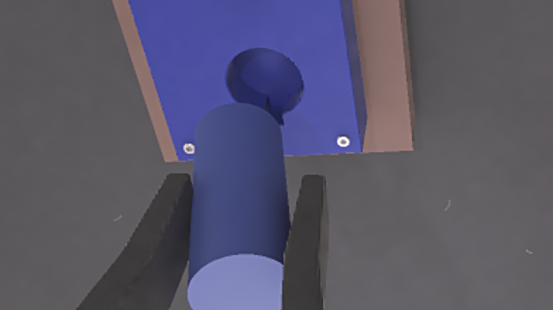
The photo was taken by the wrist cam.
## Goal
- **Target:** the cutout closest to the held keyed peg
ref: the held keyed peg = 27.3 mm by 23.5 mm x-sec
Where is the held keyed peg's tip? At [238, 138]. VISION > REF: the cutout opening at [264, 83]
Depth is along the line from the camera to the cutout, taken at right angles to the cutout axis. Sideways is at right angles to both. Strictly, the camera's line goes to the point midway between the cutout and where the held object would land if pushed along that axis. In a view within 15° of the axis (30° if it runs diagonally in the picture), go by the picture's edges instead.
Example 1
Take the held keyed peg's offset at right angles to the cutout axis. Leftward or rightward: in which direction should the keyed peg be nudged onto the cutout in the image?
Rightward

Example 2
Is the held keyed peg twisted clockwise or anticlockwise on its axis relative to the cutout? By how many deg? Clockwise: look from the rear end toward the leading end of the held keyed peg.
4° clockwise

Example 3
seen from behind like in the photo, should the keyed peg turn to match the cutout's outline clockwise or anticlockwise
anticlockwise

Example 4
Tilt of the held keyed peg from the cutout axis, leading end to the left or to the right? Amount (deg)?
12° left

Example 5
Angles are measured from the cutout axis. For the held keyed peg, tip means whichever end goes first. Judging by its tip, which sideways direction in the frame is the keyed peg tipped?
Left

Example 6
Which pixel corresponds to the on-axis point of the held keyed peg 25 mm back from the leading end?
[240, 196]

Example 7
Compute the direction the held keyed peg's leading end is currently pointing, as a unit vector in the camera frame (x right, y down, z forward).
[-0.20, -0.62, 0.75]

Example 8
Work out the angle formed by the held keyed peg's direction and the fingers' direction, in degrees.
13

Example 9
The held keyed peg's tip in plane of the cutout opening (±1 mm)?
No

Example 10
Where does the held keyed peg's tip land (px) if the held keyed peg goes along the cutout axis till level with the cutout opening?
[261, 79]

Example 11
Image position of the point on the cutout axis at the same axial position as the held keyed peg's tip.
[242, 142]
